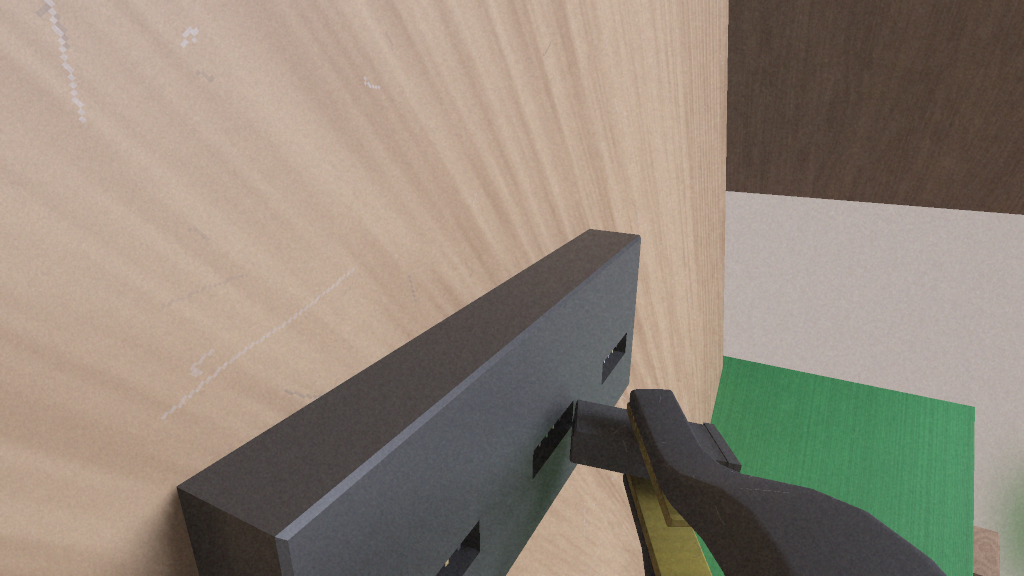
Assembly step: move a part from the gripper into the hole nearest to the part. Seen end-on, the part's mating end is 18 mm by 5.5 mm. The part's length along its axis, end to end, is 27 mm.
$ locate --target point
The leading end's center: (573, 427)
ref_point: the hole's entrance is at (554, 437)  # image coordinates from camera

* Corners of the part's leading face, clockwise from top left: (576, 399), (574, 430), (569, 461), (571, 425)
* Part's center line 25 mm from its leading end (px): (712, 456)
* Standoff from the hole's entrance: 3 mm
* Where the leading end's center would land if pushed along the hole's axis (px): (557, 423)
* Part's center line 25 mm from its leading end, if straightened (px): (716, 469)

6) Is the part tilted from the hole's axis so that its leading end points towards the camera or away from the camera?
Towards

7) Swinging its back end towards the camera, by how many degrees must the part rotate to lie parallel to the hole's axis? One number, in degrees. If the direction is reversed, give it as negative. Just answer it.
19

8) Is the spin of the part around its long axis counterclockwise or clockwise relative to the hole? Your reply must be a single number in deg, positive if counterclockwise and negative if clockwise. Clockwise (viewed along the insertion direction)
-16

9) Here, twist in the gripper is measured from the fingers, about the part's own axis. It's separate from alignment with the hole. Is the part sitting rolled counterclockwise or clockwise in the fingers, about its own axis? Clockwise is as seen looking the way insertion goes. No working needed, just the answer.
Clockwise

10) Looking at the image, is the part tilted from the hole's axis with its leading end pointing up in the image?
No

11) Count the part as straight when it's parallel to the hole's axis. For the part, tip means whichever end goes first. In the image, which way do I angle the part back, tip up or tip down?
Tip up
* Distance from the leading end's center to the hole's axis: 3 mm
